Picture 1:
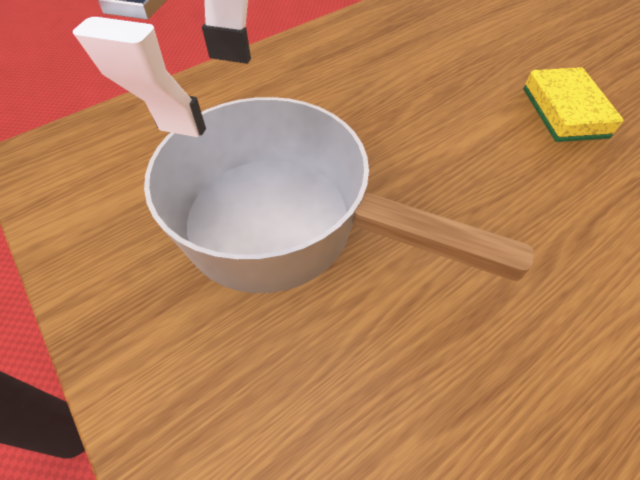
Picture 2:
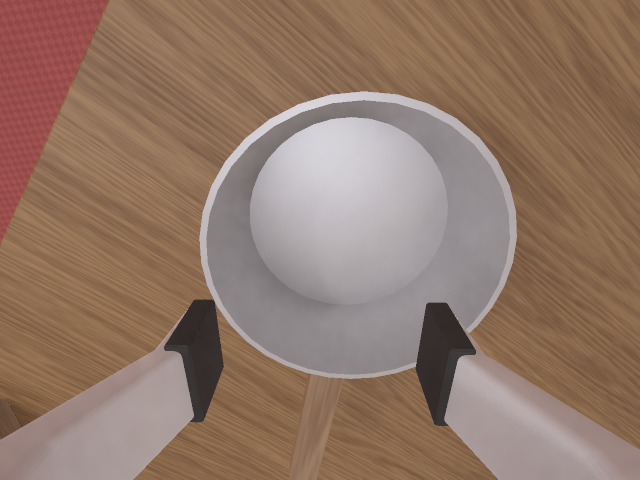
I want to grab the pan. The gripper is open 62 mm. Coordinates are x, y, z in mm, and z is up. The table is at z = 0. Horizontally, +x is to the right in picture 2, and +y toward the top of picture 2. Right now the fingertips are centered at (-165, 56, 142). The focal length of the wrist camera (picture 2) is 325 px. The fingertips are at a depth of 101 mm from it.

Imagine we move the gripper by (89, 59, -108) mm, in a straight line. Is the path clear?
No
